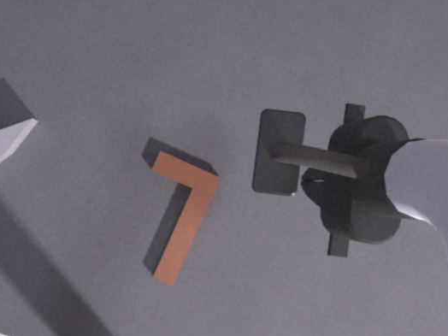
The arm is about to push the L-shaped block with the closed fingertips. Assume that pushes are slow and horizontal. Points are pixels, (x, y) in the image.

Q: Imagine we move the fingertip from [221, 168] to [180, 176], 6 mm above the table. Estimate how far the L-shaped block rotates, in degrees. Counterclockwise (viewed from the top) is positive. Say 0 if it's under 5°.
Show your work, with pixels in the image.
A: In the image, it goes mostly left.
The center of mass is at [183, 211].
The push's line passes above the center of mass.
Pushing left, above the center of mass, turns it counterclockwise.
Answer: 16
